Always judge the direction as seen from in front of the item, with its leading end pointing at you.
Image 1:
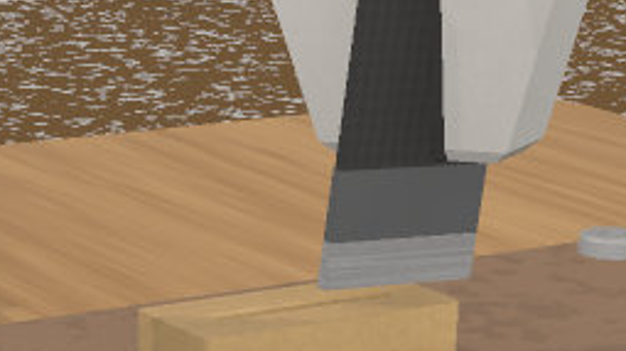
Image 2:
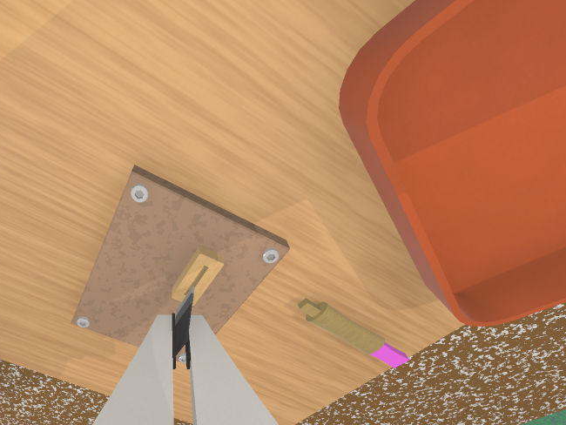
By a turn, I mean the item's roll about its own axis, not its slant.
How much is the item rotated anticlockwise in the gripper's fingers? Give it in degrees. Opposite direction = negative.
22.8
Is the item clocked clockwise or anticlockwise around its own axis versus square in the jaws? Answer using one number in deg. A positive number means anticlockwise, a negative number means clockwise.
22.8
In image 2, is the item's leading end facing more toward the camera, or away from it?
away
